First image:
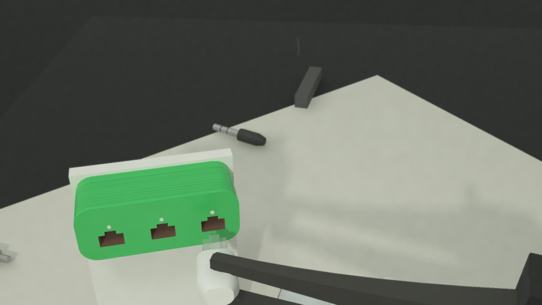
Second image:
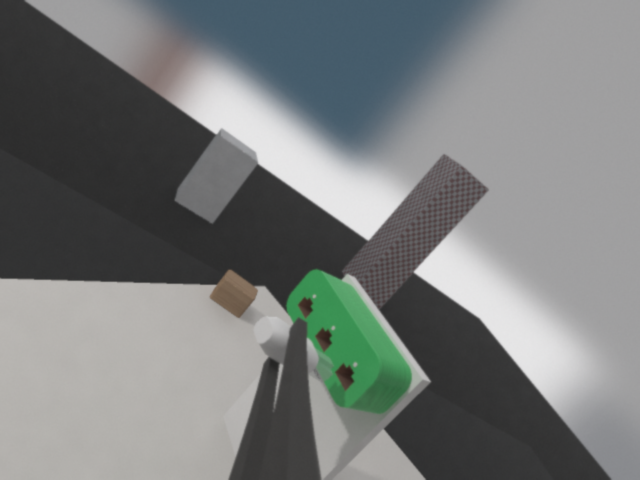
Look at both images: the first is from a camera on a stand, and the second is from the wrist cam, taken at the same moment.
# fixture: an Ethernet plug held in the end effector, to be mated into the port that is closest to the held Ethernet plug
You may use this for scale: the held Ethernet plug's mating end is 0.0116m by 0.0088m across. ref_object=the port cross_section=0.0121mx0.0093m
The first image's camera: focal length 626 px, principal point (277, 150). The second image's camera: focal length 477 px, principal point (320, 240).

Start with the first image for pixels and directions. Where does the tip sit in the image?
(214, 244)
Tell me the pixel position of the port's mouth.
(213, 225)
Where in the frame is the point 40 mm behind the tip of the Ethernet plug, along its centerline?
(218, 290)
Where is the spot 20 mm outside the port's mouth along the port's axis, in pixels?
(219, 251)
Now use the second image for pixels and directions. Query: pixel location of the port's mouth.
(344, 376)
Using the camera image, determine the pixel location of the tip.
(323, 369)
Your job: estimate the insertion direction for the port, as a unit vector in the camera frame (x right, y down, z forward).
[0.67, 0.35, 0.65]
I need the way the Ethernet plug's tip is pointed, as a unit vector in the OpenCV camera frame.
[0.57, 0.54, 0.62]
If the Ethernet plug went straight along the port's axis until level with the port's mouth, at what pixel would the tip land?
(343, 374)
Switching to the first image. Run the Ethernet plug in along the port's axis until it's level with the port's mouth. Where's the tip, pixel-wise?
(210, 225)
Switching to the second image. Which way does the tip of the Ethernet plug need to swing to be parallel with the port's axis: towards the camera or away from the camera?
Towards
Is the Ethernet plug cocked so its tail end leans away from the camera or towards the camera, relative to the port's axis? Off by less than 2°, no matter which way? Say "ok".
Towards
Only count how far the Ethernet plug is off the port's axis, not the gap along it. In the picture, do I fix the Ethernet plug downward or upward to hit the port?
Fix it downward in the picture.
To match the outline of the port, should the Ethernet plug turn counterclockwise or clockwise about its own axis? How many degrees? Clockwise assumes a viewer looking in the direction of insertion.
0°
